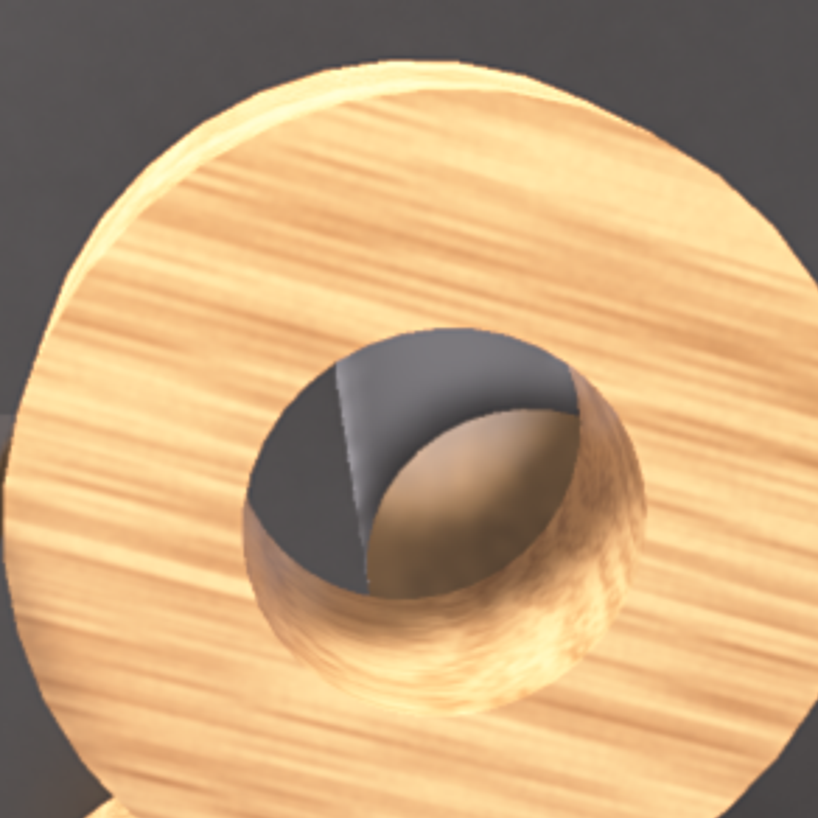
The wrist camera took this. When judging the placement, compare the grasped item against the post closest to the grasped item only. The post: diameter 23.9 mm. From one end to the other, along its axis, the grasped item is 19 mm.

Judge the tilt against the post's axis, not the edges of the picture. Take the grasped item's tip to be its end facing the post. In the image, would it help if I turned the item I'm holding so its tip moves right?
Yes
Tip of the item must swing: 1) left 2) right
2
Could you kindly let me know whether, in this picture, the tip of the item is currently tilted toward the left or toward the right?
The tip is tilted toward the left.
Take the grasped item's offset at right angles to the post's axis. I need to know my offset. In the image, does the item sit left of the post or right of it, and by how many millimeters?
Left of it, 5 mm
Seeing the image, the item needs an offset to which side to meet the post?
The right
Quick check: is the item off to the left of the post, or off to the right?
It's off to the left.
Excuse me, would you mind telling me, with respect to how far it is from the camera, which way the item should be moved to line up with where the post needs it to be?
Farther from the camera
